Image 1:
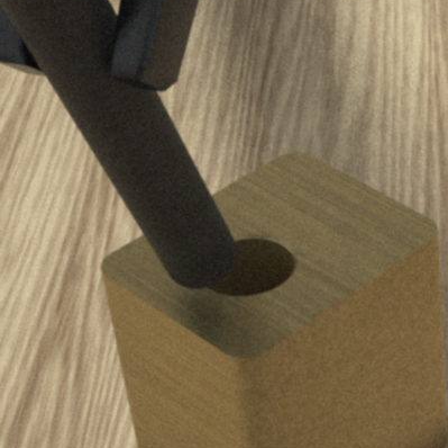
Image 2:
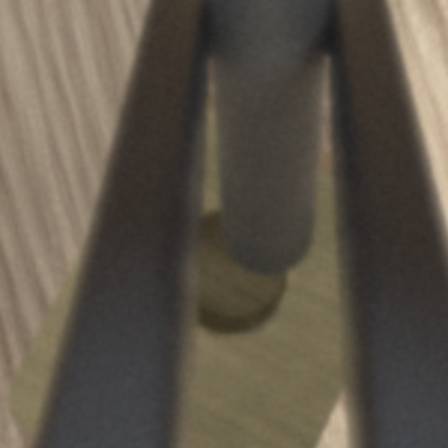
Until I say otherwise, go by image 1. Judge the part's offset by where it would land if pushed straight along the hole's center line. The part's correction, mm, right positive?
5.4 mm

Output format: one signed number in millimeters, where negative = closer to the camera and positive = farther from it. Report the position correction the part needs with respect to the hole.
1.6

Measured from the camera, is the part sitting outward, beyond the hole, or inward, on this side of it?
Inward

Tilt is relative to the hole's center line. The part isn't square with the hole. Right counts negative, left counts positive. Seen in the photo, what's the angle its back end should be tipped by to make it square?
-11°

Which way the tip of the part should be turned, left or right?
It should be turned to the left.

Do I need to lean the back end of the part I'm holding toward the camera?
No.

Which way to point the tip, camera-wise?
Toward the camera.
